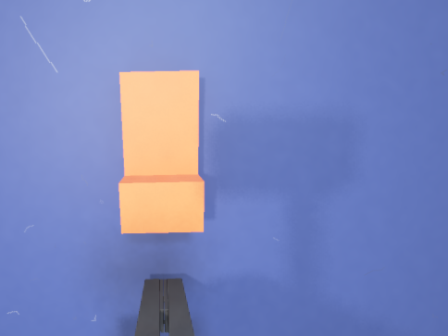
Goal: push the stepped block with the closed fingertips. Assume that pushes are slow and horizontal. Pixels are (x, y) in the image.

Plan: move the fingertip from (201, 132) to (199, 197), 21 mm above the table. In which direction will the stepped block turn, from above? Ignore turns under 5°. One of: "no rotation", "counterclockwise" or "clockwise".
clockwise

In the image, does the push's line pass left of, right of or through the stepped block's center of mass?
Right of it

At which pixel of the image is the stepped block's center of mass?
(161, 163)
